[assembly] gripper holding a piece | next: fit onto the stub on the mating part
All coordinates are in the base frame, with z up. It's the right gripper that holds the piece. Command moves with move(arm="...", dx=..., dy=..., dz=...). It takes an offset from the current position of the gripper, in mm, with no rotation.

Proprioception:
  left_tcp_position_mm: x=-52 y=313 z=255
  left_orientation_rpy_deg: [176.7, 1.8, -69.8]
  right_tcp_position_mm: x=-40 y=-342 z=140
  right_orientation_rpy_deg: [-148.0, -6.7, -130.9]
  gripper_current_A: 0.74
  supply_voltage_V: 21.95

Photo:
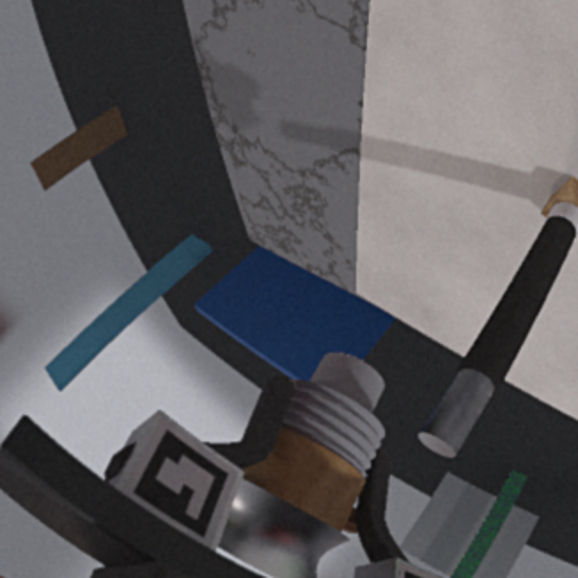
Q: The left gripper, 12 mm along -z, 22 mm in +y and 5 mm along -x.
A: move(arm="left", dx=-5, dy=22, dz=-12)
